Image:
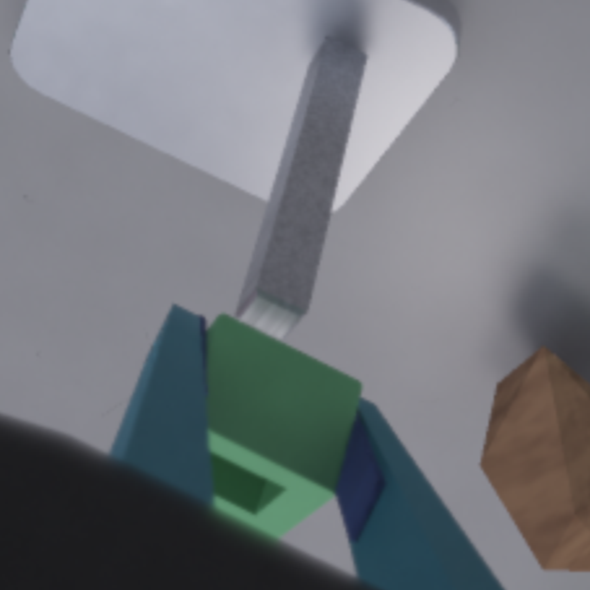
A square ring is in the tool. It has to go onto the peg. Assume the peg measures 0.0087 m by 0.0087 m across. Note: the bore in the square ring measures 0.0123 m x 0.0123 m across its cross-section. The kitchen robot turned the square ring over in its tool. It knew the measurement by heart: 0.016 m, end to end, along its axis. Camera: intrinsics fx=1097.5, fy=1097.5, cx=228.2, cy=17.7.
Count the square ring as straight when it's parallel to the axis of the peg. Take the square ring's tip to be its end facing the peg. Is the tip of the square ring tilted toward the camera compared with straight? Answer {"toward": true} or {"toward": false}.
{"toward": true}

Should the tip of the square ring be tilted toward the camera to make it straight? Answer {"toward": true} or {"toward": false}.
{"toward": false}

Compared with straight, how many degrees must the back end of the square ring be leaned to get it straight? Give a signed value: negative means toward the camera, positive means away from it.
-4.7°

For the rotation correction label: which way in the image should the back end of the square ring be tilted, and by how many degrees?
Right, 3.7°

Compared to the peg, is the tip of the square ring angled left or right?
Right.

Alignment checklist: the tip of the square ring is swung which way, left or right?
right

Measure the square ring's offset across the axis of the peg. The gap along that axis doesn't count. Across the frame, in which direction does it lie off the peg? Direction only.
right

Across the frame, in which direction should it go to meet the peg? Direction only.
left
